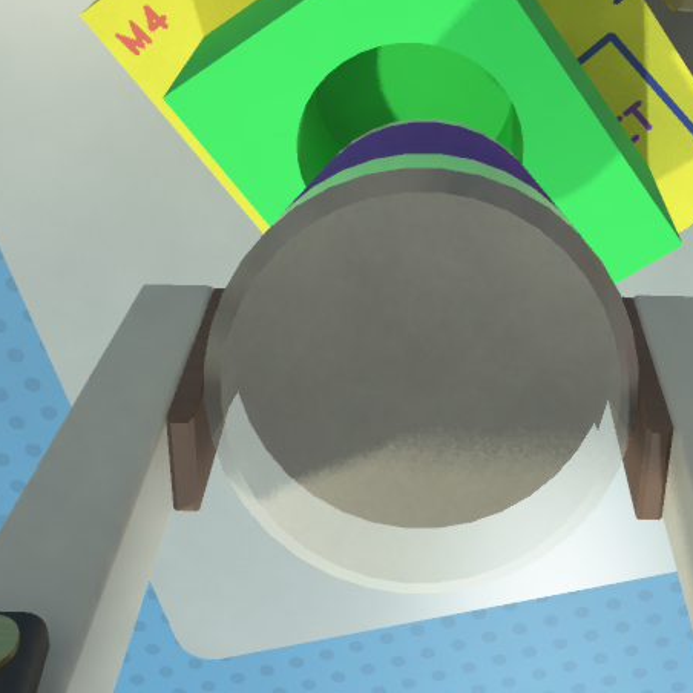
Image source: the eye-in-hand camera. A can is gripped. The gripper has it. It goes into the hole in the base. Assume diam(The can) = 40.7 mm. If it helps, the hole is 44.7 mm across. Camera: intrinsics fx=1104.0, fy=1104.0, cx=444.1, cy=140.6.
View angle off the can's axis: 10°
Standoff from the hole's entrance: 36.6 mm
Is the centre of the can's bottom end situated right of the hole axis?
Yes
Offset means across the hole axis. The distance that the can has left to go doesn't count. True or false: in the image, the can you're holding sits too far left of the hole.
False
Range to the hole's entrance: 21.7 cm
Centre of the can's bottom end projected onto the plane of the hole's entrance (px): [427, 153]
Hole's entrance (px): [410, 151]
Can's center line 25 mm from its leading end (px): [424, 268]
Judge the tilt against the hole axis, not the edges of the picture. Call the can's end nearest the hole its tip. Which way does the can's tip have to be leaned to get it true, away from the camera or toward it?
Toward
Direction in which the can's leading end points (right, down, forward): [-0.01, -0.08, 1.00]
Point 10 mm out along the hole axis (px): [408, 171]
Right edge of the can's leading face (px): [535, 244]
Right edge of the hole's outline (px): [523, 156]
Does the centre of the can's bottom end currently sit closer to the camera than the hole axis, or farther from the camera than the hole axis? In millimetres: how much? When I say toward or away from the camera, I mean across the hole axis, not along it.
0.3 mm farther
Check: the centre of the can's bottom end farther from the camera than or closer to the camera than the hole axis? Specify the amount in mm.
0.3 mm farther
